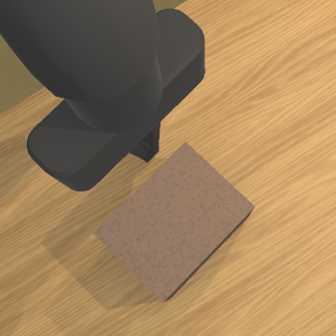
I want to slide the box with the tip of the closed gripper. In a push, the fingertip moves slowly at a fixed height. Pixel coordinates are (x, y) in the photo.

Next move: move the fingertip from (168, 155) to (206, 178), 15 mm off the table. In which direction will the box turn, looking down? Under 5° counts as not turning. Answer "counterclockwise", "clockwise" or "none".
clockwise
